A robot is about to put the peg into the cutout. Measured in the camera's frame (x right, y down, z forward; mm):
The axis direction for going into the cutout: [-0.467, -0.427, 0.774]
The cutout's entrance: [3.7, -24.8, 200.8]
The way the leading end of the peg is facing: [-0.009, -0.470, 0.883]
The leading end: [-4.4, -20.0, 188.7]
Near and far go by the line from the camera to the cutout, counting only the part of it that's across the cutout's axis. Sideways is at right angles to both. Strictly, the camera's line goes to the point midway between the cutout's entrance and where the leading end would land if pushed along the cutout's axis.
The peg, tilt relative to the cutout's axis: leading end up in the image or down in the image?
up
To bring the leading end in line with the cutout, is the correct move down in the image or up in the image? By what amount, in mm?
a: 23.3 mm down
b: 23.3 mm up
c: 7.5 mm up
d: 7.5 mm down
c
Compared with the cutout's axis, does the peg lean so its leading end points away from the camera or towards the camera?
away
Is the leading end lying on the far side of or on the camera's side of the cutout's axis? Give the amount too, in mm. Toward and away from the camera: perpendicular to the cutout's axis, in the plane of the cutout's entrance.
11.0 mm to the camera's side
